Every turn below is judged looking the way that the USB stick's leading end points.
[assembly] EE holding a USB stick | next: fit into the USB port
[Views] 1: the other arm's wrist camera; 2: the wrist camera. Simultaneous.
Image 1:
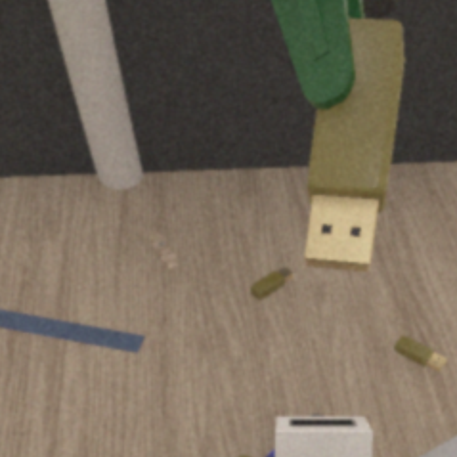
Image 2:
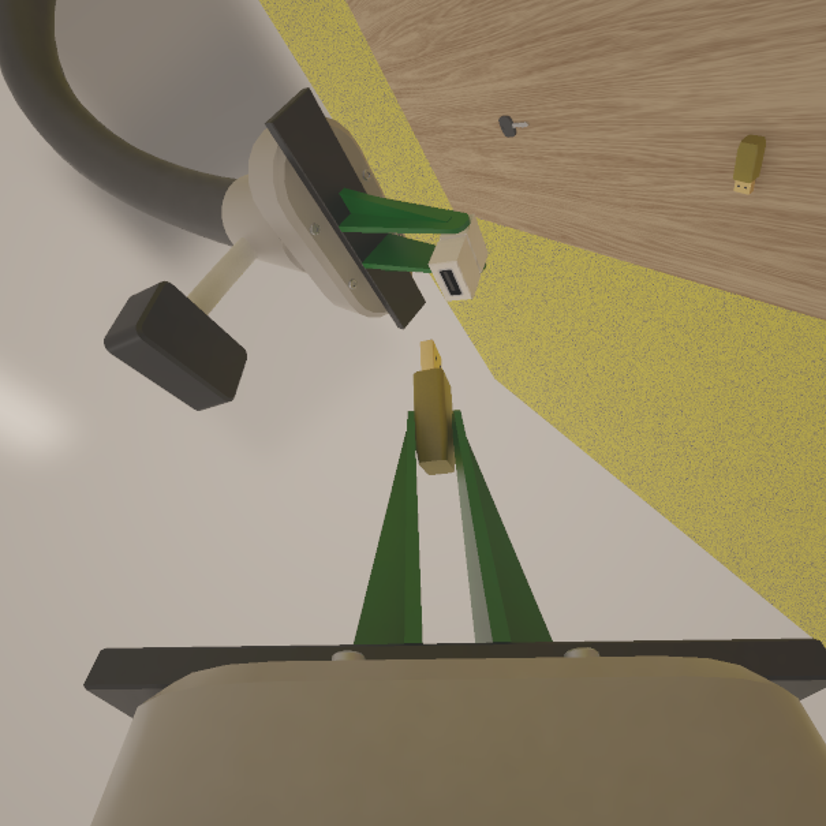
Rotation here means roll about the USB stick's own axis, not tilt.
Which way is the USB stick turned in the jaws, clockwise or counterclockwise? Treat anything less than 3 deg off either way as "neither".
Counterclockwise
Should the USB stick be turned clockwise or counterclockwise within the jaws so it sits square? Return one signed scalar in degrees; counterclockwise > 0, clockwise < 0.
-17
